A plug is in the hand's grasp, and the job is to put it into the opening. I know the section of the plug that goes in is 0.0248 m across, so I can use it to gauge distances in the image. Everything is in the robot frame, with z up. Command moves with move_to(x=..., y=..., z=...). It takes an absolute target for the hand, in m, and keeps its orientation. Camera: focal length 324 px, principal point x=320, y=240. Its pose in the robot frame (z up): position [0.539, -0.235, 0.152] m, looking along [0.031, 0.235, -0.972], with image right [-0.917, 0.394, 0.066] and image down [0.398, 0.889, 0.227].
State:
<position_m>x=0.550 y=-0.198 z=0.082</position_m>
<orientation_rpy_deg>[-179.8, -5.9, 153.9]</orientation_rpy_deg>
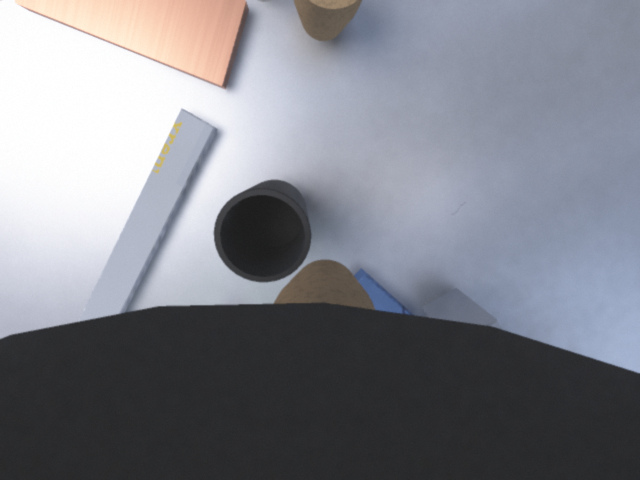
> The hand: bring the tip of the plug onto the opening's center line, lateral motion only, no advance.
move_to(x=0.561, y=-0.219, z=0.082)

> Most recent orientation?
[-179.8, -5.9, 153.9]
